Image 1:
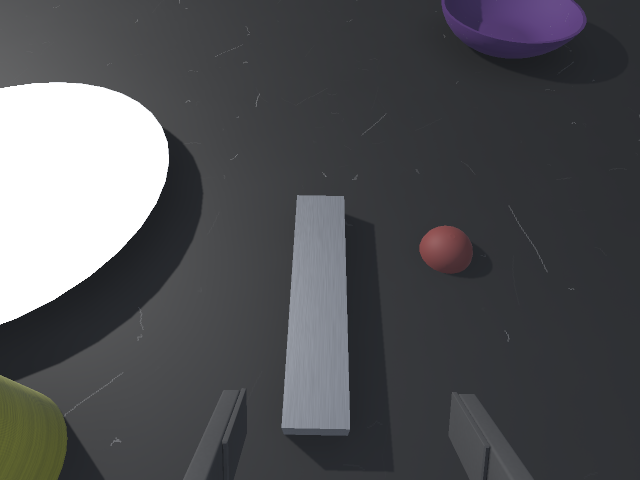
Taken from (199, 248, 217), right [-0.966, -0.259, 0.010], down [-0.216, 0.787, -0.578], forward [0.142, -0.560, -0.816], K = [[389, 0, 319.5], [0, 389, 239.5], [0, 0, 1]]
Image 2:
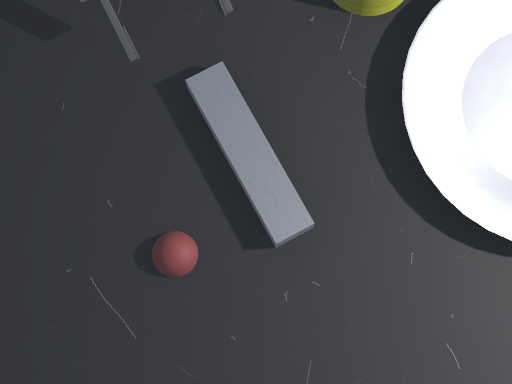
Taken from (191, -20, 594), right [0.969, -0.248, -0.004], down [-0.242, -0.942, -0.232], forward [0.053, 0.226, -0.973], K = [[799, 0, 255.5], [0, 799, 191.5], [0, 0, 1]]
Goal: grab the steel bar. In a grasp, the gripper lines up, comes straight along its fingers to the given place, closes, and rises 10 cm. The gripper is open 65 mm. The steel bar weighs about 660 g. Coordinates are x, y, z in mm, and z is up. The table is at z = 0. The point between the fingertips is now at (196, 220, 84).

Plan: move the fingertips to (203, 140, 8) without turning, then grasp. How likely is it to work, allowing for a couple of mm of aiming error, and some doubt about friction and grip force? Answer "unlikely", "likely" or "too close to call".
unlikely

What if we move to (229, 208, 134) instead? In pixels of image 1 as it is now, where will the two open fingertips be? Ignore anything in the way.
(107, 279) and (375, 283)

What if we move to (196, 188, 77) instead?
(279, 328) and (450, 331)
